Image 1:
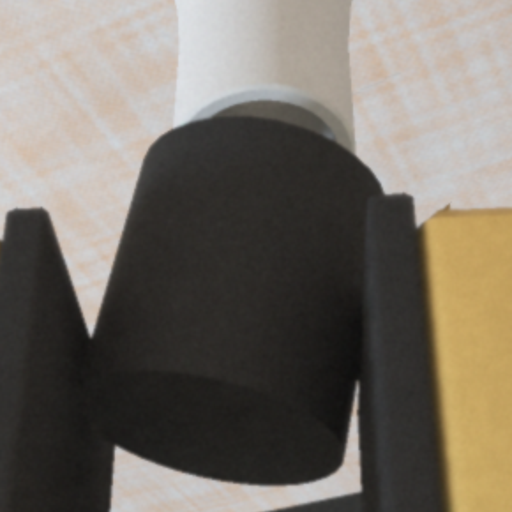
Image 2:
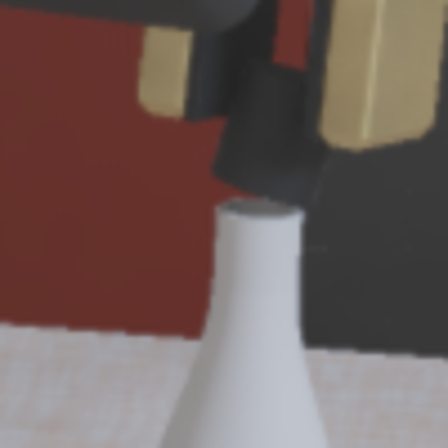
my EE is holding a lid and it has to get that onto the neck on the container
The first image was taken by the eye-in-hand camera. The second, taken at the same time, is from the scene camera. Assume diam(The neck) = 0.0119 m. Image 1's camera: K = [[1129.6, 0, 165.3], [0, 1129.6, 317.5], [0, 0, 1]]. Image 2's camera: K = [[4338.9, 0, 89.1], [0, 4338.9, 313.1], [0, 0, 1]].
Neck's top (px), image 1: (263, 157)
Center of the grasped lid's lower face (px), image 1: (263, 191)
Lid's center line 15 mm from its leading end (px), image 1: (213, 405)
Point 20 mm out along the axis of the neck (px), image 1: (262, 417)
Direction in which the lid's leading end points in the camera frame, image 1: [0.23, -0.87, 0.44]
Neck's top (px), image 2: (260, 208)
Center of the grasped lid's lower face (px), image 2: (261, 188)
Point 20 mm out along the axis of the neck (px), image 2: (268, 71)
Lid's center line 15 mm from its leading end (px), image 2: (294, 88)
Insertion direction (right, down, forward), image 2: [-0.05, 0.96, 0.28]
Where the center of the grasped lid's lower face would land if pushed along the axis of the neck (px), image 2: (260, 208)
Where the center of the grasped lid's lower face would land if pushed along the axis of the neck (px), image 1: (263, 157)

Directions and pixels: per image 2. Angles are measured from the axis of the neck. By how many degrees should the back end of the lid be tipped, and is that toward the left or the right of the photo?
14°, toward the left.

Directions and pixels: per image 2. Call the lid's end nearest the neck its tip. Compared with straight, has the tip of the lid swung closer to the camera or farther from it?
closer
